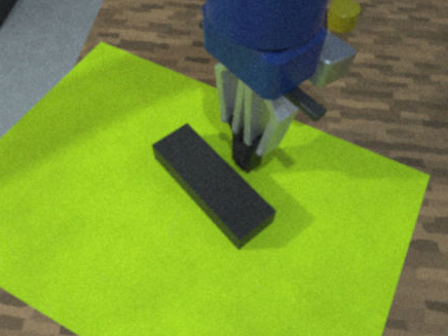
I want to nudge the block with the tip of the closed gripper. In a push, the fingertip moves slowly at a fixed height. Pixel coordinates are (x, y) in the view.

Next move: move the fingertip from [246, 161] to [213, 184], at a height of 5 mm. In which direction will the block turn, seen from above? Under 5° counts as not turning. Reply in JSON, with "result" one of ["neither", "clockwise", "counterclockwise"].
{"result": "neither"}
